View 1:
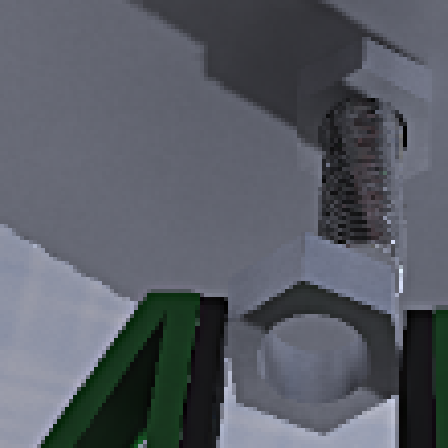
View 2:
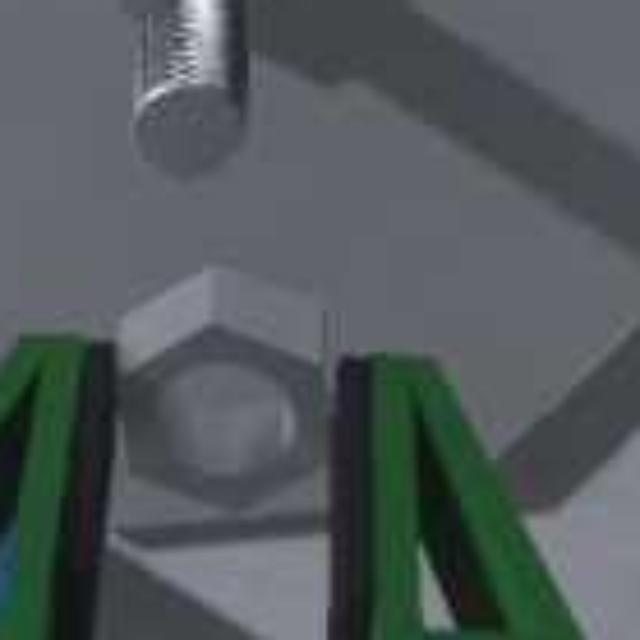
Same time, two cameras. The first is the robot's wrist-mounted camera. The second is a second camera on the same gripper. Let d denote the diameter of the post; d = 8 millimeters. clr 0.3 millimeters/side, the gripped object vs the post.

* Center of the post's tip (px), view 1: (360, 280)
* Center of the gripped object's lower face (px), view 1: (316, 308)
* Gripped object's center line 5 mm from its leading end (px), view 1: (314, 346)
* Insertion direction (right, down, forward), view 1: [0.03, -0.62, 0.78]
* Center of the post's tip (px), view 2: (186, 134)
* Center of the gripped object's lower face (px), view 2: (228, 357)
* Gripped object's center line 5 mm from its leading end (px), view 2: (225, 403)
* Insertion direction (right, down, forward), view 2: [0.03, -0.62, 0.79]
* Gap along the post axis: 15.0 mm
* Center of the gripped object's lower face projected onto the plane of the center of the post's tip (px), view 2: (236, 231)
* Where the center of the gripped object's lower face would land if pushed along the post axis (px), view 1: (321, 206)
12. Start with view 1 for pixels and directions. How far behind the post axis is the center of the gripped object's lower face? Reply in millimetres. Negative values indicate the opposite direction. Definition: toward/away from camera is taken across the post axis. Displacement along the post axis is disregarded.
-7.6
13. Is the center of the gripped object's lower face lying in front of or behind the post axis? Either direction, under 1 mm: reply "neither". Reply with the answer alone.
In front
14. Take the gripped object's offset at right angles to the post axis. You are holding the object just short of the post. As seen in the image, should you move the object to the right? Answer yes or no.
Yes
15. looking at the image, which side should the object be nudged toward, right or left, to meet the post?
right
